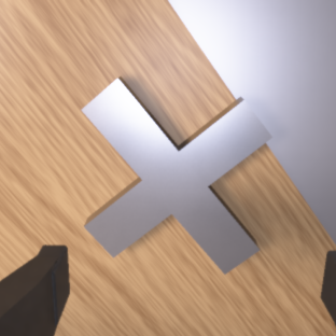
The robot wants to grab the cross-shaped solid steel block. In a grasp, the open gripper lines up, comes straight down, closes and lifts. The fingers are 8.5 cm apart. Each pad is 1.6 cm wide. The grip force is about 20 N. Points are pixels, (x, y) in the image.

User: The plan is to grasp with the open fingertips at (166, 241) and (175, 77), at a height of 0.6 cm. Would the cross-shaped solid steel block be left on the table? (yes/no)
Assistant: no
